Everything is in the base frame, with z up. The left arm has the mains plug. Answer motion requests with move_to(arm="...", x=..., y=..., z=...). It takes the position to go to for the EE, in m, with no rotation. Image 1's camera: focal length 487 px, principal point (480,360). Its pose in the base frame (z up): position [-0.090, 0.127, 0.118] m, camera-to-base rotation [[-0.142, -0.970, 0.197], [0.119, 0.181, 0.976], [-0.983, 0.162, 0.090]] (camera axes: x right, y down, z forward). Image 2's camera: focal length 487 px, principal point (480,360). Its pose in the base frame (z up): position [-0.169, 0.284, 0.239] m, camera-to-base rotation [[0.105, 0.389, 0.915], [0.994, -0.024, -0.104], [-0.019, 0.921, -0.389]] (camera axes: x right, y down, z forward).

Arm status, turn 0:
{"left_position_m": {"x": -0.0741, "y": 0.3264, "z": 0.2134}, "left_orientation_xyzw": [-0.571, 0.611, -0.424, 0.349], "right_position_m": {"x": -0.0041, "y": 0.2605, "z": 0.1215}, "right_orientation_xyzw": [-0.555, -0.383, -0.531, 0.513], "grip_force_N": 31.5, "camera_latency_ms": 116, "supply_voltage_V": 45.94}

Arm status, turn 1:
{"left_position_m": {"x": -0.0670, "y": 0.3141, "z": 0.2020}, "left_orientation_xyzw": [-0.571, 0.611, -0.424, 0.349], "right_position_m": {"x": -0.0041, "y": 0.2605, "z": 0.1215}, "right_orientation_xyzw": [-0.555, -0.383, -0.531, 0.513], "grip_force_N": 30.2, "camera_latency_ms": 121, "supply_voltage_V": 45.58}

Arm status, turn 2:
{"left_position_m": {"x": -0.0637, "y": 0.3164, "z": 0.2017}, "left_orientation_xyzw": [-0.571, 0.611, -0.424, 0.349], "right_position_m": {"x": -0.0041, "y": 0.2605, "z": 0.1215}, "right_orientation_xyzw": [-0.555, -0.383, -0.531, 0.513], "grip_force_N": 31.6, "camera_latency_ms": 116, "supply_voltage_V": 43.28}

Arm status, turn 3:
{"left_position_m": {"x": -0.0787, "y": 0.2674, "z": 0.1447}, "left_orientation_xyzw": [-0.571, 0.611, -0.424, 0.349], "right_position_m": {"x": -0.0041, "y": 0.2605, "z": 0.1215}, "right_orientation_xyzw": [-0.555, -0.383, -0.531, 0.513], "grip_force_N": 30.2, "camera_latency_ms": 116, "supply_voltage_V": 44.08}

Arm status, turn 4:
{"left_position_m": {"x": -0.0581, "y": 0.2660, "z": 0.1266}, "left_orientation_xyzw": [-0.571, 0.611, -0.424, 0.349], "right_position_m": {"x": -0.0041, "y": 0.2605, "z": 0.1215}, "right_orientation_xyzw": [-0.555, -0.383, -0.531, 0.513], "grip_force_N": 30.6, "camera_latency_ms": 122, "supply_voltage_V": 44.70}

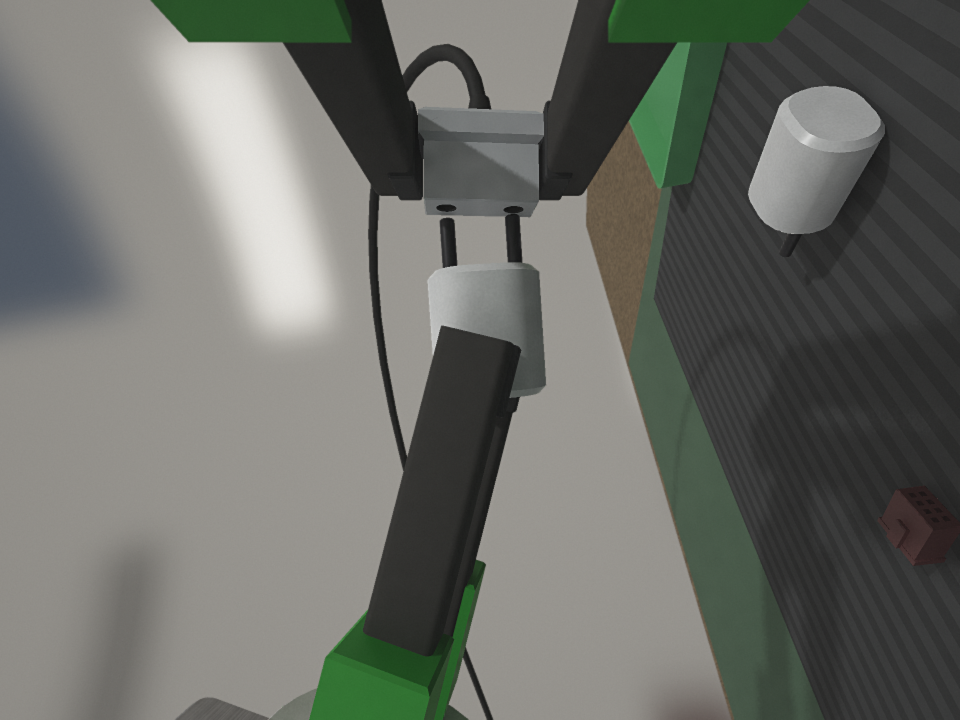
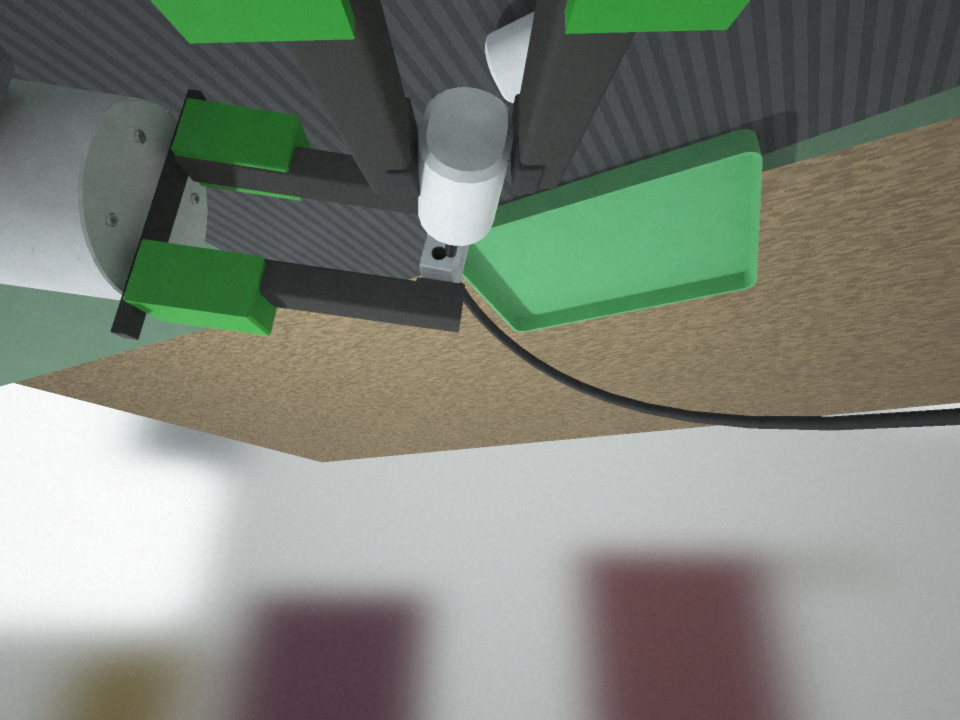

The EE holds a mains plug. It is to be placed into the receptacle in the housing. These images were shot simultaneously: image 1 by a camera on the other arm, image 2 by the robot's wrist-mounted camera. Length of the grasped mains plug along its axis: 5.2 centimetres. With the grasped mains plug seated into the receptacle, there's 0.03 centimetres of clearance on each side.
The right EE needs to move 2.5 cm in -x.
move_to(arm="right", x=-0.0291, y=0.2605, z=0.1215)
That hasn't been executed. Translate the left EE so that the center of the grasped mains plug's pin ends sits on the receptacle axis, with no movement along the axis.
move_to(arm="left", x=-0.0587, y=0.2620, z=0.1260)
